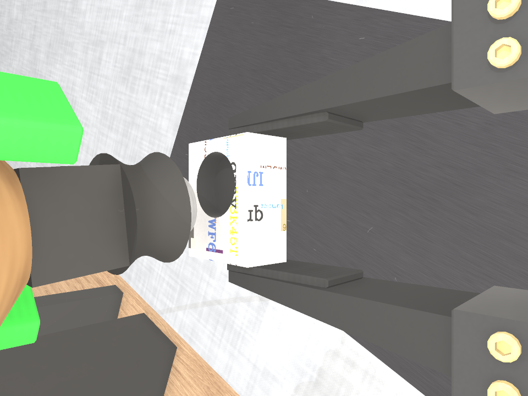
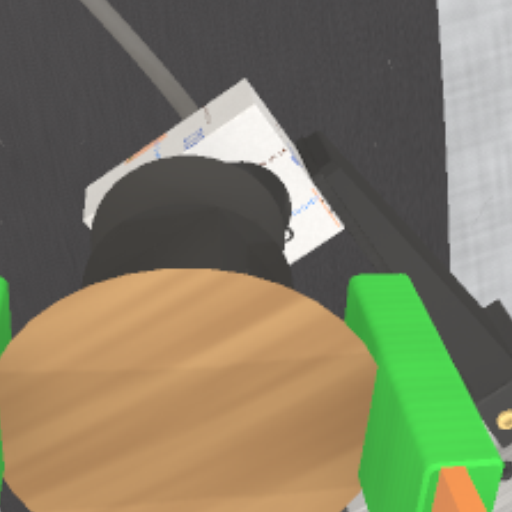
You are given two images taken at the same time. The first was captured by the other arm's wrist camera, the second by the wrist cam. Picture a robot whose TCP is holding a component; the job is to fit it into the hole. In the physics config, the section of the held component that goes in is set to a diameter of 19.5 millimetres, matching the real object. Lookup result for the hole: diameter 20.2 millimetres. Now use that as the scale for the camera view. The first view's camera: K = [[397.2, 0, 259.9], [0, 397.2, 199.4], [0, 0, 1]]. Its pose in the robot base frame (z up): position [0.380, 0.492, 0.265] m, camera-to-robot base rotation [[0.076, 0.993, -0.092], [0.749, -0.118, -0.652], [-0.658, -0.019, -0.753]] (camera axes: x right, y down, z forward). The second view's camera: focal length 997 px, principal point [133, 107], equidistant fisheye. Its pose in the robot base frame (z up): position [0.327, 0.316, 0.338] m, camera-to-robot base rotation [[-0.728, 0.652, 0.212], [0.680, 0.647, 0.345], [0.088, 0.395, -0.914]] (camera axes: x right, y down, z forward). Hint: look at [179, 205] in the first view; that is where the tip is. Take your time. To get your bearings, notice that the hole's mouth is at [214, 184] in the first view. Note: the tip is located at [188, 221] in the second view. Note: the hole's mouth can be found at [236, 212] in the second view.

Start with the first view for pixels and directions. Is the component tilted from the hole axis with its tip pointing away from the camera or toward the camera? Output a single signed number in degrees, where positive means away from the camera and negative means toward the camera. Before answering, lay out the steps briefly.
If it were straight, the component would be seen about 60° from end-on
It's seen about 57° from end-on
Its rear end leans 60 - 57 = 3° toward the camera, so its tip points away from the camera
Final answer: 3
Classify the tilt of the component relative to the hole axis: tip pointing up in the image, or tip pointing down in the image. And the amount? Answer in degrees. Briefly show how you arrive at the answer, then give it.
Tip at [179, 205]
30 mm back along its center line: [78, 218]
If it were straight, that would be at [75, 206]
The difference has a component of 11.5 px down in the image
At about 3.93 px/mm, that's 11.5 / 3.93 = 2.9 mm
Its rear end leans asin(2.9 / 30) = 6° that way, so its tip points up in the image
Final answer: 6° up
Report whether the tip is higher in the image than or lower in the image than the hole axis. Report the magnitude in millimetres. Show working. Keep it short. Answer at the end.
Tip at [179, 205], hole at [214, 184]
Gap along the axis ≈ 8.1 mm
Pushed straight in, it lands at [201, 205]
Its miss has a component of 20.4 px down in the image
Scale that way ≈ 3.2 px/mm
Offset = 20.4 / 3.2 = 6.4 mm
Final answer: 6.4 mm lower
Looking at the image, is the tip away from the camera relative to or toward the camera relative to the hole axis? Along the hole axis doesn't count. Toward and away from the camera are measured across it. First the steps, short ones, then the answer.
The first view: tip at [179, 205], hole at [214, 184]
The second view: tip at [188, 221], hole at [236, 212]
Let g be the gap along the axis, d the offset away from the first view's camera, and s the offset downward in the first view
s ≈ 6.4 mm
In the first view it looks 10.6 mm out along the axis: 0.82 g + 0.58 d - 0.02 s = 10.6
In the second view it looks -0.5 mm out along the axis: 0.42 g - 0.84 d + 0.33 s = -0.5
Solving: g = 8.0 mm, d = 7.1 mm
Final answer: away
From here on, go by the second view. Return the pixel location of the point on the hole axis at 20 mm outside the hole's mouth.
[248, 263]
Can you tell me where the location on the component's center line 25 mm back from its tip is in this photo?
[187, 304]
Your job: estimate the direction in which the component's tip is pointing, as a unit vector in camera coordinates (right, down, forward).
[0.05, -0.40, 0.91]
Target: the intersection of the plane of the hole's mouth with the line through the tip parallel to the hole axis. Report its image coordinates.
[185, 202]
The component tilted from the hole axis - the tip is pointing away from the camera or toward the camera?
toward
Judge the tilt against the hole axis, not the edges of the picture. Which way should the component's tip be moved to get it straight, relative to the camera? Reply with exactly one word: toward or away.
away
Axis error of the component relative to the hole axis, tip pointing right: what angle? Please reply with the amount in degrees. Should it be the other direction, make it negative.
4
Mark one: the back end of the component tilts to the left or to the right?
left
